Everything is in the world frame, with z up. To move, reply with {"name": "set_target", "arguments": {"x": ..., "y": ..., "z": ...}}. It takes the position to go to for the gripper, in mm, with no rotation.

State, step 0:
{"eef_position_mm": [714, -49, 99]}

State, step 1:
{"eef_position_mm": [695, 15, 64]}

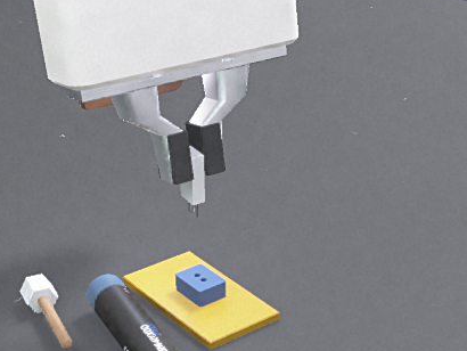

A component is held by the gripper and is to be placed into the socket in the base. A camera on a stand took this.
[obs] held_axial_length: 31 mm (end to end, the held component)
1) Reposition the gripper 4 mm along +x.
{"name": "set_target", "arguments": {"x": 699, "y": 15, "z": 64}}
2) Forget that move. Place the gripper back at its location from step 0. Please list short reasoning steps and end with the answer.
Now at [695, 15, 64]
Move by [19, -64, 35]
x: 695 + 19 = 714
y: 15 - 64 = -49
z: 64 + 35 = 99
Answer: {"name": "set_target", "arguments": {"x": 714, "y": -49, "z": 99}}
